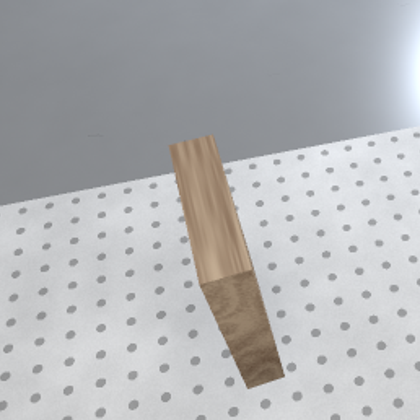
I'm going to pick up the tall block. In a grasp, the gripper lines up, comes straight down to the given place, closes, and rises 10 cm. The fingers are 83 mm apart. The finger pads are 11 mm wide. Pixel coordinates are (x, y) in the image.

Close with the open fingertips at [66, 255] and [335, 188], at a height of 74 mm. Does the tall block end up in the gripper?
Yes
